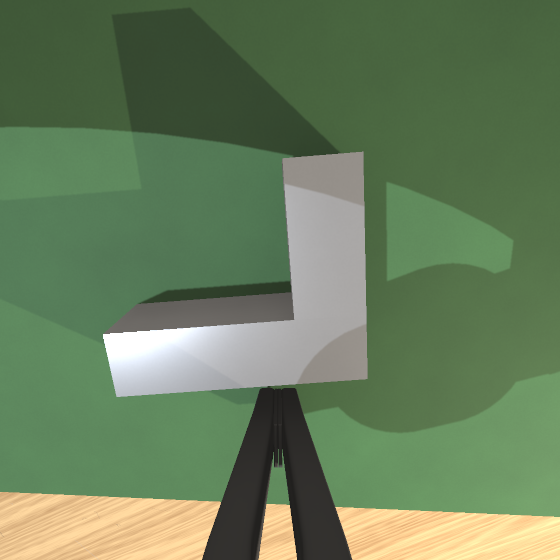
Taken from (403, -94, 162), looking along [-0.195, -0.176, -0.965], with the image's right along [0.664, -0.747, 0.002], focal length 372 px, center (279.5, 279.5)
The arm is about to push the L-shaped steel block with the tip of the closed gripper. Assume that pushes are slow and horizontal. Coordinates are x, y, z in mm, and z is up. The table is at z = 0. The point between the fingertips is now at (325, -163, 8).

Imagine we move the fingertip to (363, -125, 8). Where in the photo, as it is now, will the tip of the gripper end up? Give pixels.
(271, 299)

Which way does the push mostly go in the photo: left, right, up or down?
up

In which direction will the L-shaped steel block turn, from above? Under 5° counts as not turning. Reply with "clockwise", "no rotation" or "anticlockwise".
no rotation
